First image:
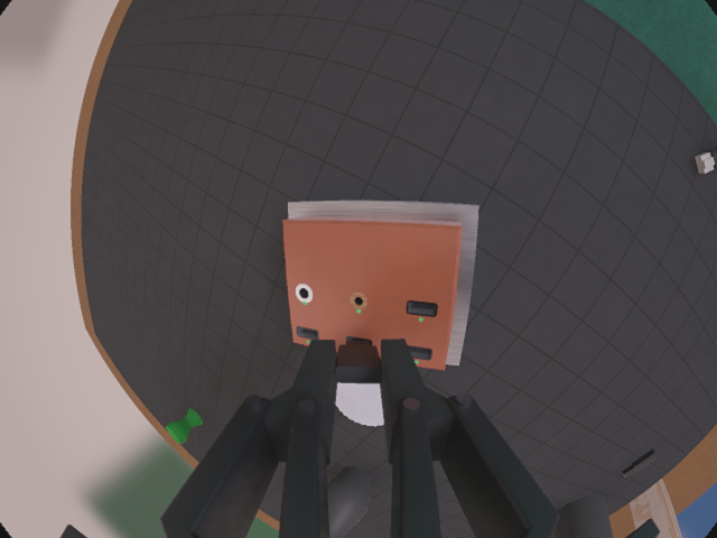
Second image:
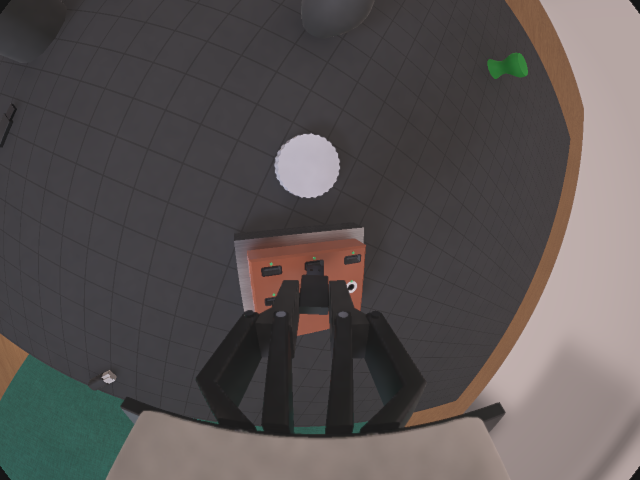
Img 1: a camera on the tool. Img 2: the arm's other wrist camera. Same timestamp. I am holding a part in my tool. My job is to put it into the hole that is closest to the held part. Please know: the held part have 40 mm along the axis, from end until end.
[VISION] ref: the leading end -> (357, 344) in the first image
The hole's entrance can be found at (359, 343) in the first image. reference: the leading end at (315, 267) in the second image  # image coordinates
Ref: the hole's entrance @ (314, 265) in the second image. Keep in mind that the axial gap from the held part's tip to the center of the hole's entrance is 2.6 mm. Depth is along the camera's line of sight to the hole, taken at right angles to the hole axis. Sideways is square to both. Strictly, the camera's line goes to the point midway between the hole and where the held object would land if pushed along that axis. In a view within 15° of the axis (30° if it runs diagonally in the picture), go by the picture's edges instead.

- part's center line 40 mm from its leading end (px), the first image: (358, 375)
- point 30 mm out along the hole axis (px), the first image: (335, 376)
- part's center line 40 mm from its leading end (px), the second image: (313, 310)
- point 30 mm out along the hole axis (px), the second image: (330, 283)
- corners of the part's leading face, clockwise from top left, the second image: (307, 264), (324, 265), (323, 270), (306, 269)
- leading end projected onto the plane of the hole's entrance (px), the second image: (314, 266)
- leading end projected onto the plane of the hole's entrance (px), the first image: (359, 342)
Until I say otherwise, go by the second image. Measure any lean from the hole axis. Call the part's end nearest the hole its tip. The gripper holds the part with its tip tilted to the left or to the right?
The tip is tilted to the right.
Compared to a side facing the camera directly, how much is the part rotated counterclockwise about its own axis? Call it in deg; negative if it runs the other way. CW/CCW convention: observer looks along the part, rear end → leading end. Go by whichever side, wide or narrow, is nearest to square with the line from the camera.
0
